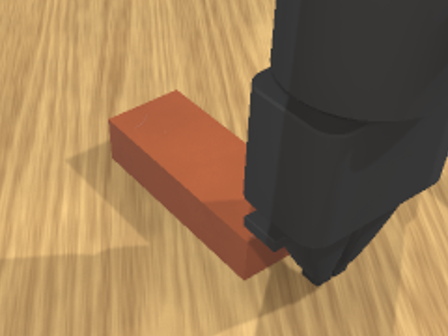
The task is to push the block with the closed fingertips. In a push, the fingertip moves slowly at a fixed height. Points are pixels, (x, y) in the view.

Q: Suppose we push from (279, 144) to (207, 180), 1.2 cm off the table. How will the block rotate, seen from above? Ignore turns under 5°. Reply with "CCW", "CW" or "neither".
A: neither

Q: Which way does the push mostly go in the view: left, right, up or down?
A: left
